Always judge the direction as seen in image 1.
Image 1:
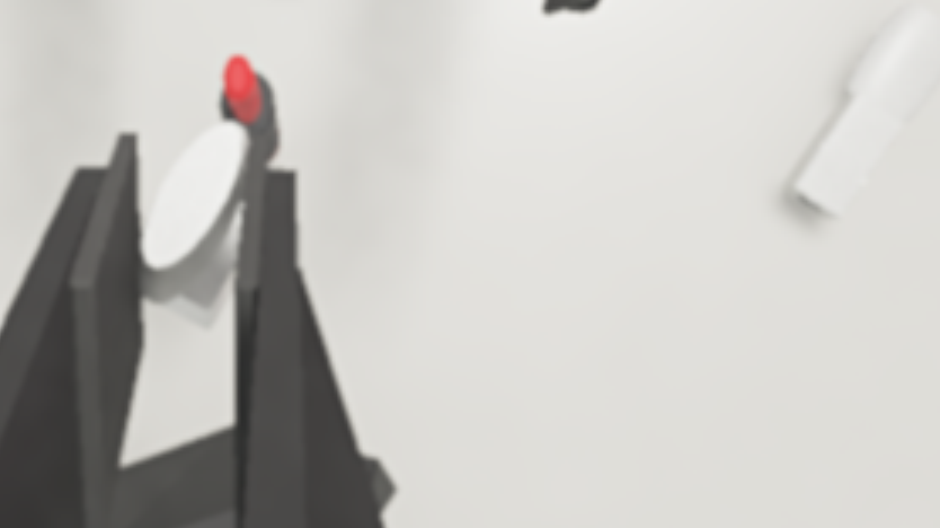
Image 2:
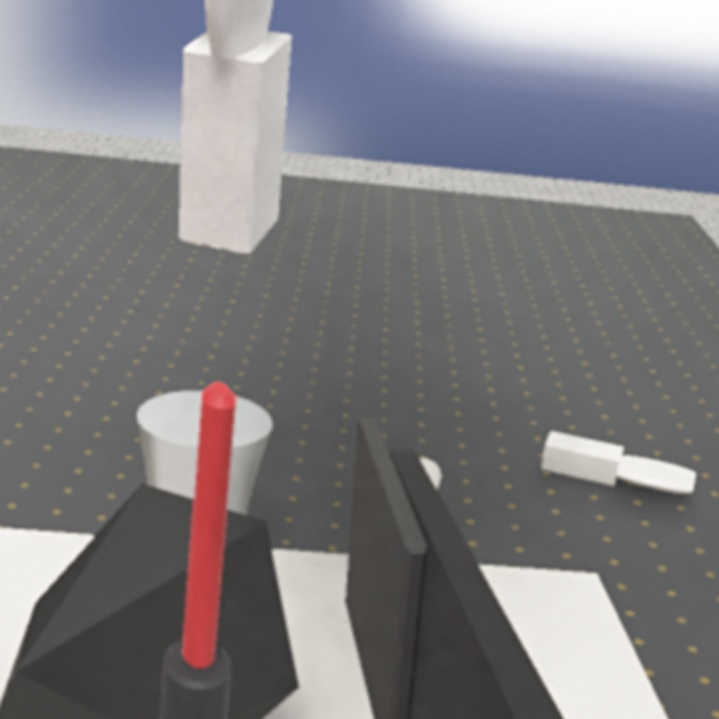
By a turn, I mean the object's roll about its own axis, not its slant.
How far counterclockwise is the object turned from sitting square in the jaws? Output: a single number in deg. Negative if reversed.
-28
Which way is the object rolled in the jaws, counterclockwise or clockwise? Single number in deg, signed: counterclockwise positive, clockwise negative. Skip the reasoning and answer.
-28
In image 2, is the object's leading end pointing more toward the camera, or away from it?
away
